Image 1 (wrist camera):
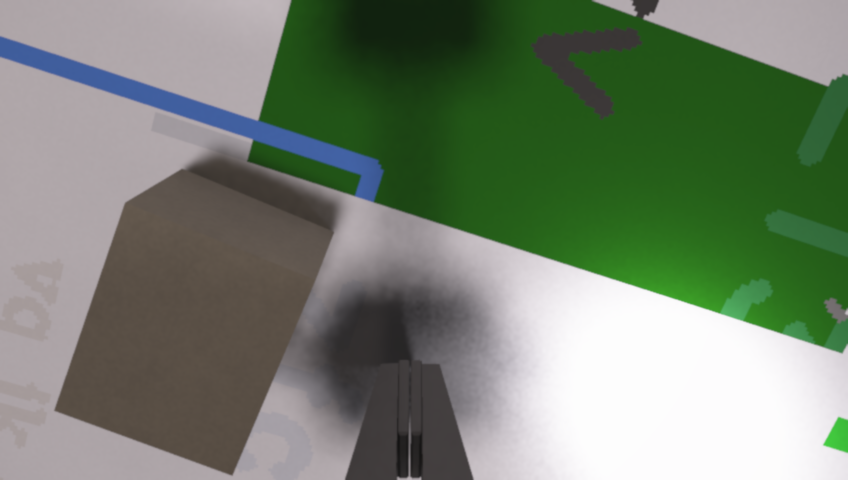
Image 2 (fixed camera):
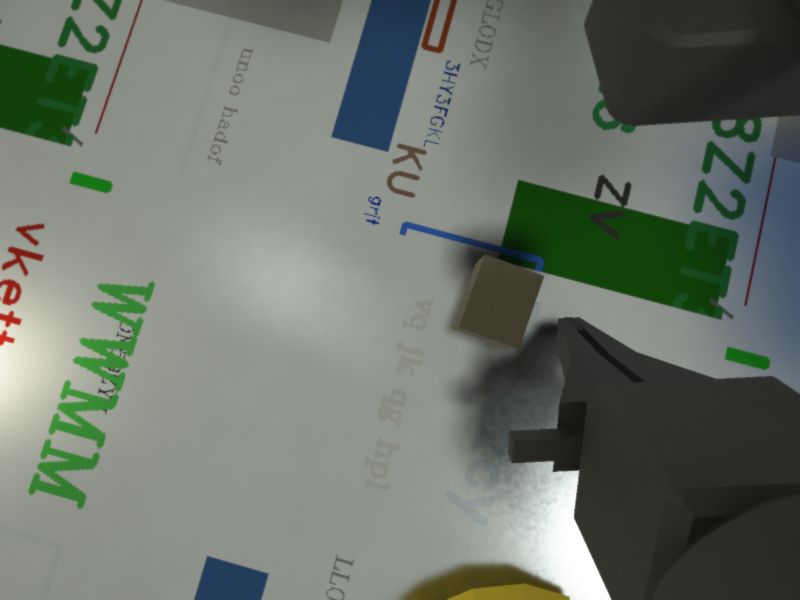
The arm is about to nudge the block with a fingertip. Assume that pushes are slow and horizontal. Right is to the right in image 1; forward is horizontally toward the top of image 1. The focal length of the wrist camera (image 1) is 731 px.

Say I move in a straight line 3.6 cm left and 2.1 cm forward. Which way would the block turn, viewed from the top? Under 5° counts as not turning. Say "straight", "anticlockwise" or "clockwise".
anticlockwise

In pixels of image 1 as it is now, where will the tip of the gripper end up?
(192, 271)
